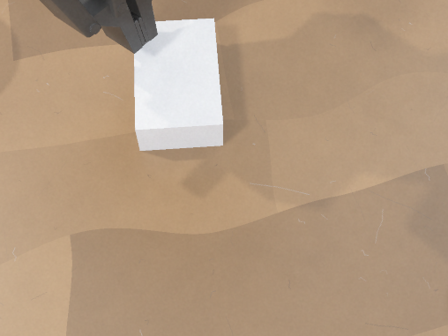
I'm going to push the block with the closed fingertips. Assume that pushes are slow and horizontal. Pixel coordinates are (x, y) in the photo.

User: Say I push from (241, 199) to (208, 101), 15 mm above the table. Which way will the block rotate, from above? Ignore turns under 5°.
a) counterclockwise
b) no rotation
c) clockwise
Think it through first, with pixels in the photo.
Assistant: In the photo, it goes mostly up.
The center of mass is at (177, 83). Projected to the push's height, it's at (177, 77).
The push's line passes right of the center of mass.
Pushing up, right of the center of mass, turns it counterclockwise.
Answer: a
